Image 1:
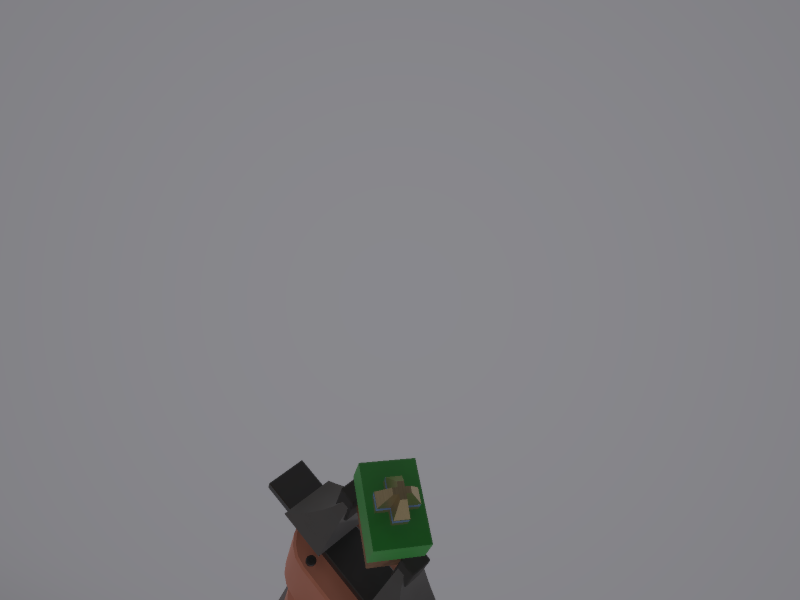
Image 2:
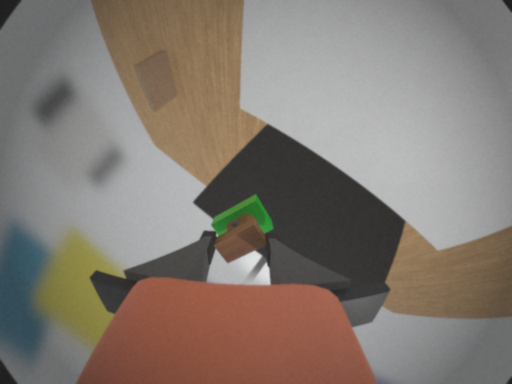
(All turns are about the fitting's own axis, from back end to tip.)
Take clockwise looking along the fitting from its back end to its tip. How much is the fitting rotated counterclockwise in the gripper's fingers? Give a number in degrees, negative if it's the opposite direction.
32
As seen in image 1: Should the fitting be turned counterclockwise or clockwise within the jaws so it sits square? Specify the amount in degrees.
32° counterclockwise
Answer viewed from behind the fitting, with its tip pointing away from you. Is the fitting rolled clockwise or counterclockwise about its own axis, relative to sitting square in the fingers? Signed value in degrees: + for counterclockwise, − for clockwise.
32
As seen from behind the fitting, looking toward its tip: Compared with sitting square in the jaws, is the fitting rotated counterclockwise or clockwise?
Counterclockwise
